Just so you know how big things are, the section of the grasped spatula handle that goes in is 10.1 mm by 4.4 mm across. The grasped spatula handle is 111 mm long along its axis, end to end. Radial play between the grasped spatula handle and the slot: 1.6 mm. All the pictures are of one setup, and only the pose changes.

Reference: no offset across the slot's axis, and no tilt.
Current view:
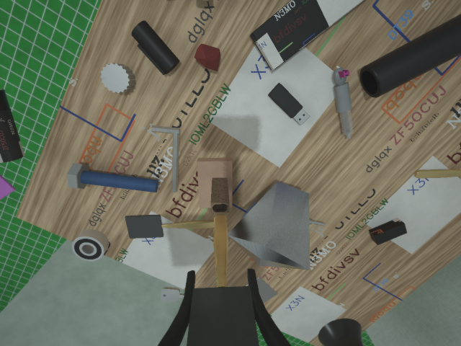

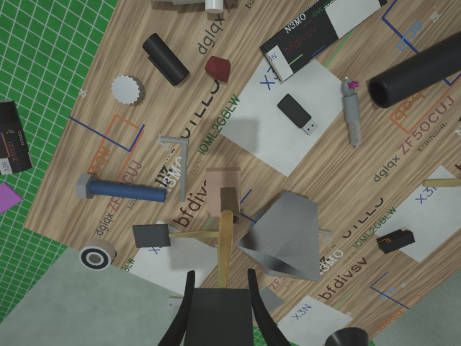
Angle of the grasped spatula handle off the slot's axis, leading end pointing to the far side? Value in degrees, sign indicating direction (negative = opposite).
-4.3
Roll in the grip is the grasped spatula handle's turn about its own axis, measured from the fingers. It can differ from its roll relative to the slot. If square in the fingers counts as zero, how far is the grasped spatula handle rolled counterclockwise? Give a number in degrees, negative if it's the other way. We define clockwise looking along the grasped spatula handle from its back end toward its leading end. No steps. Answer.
0.2

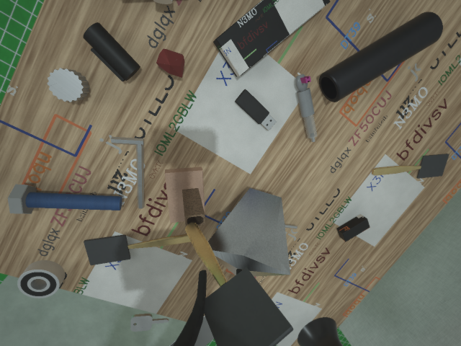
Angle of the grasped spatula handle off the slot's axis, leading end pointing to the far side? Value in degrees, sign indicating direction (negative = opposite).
2.0
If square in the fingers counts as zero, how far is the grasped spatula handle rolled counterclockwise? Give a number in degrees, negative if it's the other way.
25.8
